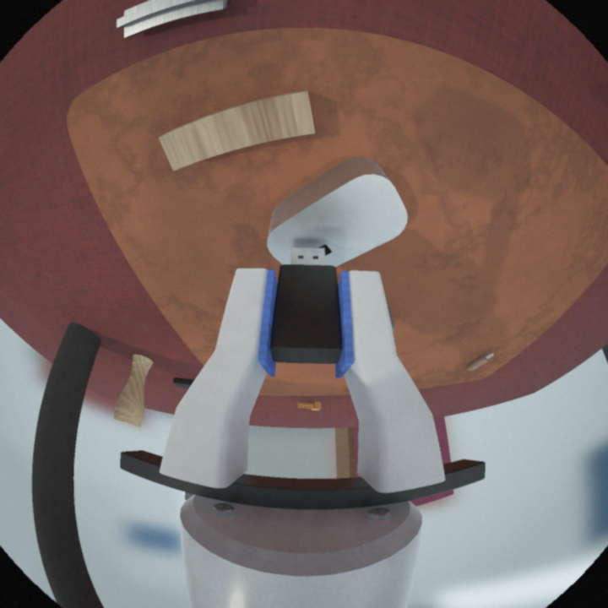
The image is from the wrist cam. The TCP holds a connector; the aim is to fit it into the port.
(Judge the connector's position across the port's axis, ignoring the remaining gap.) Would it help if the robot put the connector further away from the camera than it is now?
Yes

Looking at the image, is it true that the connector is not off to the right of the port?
Yes

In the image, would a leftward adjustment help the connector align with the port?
No

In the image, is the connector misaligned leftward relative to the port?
Yes

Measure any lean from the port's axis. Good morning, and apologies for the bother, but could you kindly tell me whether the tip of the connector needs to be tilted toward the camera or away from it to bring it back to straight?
Toward

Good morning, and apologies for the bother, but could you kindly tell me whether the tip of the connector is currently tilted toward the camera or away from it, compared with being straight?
Away

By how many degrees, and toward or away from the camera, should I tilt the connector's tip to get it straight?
2 degrees, toward the camera.

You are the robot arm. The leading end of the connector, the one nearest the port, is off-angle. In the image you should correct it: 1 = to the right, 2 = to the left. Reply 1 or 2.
2

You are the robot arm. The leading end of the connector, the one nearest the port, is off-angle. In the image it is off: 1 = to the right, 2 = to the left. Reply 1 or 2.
1

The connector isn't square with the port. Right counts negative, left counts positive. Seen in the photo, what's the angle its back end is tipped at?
2°

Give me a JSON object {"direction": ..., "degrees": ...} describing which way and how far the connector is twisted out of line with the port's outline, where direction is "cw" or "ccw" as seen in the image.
{"direction": "cw", "degrees": 37}

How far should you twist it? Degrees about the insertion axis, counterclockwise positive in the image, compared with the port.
+37
